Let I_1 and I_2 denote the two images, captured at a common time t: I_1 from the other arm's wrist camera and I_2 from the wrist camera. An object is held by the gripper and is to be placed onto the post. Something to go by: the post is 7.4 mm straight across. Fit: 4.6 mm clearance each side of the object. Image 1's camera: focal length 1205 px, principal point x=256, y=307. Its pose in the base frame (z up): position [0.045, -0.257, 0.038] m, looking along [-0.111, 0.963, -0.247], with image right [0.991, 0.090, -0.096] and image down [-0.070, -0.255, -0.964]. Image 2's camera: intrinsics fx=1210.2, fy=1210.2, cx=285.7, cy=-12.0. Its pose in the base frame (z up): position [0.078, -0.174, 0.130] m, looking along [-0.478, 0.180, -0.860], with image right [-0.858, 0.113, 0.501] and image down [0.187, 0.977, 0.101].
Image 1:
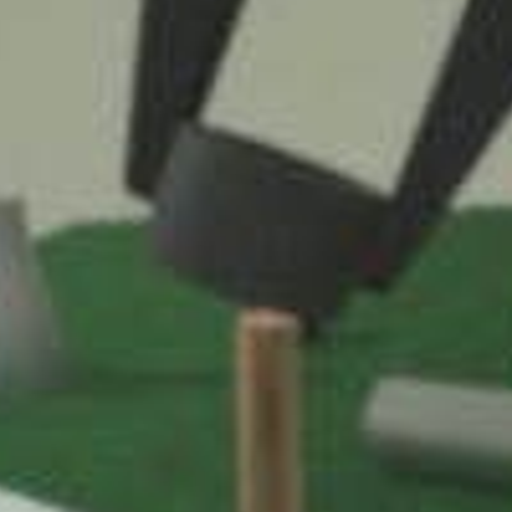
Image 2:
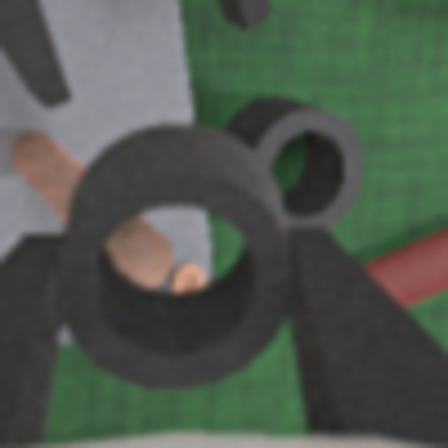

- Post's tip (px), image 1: x=268, y=318
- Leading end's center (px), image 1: x=241, y=279
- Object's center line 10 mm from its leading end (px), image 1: x=272, y=197
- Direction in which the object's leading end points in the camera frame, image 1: [-0.34, 0.91, 0.21]
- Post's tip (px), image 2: x=144, y=260
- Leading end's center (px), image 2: x=175, y=223
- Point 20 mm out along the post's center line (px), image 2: x=207, y=320
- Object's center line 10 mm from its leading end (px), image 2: x=175, y=263
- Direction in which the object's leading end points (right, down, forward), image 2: [-0.09, -0.23, 0.97]
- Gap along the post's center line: 6.2 mm
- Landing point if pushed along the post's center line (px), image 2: x=157, y=208
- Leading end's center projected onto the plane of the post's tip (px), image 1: x=242, y=331

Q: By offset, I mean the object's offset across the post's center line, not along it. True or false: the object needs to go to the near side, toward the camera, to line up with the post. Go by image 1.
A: False

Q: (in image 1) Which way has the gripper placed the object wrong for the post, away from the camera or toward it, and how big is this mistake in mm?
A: Toward the camera, 5.6 mm.

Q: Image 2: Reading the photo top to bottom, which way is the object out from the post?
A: Toward the top

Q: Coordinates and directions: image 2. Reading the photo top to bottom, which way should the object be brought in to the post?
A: Toward the bottom
